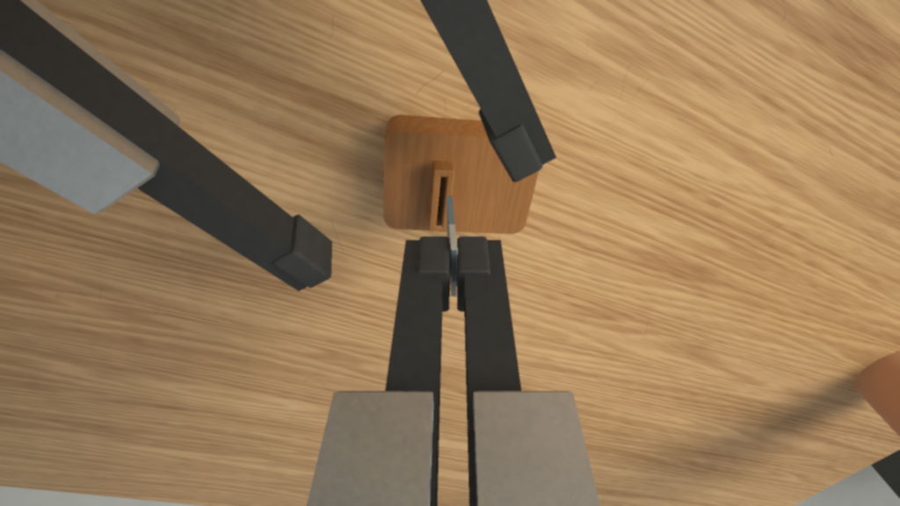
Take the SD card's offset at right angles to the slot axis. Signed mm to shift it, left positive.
2.6 mm
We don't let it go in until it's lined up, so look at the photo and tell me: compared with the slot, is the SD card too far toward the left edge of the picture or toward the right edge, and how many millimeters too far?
Toward the right edge, 2.6 mm
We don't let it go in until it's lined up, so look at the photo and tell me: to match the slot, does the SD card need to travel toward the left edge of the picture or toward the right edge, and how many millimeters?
Toward the left edge, 2.6 mm
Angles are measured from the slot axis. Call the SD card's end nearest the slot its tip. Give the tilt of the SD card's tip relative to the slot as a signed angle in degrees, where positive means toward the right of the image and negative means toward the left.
+2°
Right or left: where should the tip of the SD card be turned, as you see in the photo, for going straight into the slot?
left
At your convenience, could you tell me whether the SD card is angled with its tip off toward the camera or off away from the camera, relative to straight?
Toward
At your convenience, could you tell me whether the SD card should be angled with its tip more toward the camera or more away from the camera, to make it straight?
Away
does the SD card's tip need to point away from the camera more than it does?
yes
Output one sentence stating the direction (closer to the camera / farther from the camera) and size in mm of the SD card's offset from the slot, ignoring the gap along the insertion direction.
The SD card is 1.5 mm farther from the camera.
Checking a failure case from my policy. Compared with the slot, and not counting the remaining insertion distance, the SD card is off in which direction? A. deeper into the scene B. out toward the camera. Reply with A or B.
A
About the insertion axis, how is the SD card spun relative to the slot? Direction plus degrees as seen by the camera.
CCW 6°
